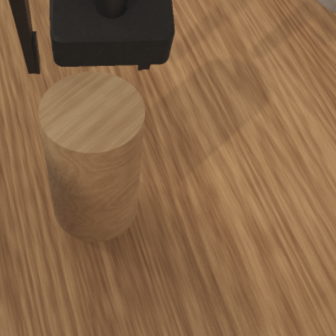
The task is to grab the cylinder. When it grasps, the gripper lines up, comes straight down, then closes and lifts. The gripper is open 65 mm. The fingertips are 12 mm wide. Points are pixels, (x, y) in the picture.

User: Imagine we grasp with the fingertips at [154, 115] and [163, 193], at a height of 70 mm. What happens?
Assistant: The fingers miss it, and close on air.
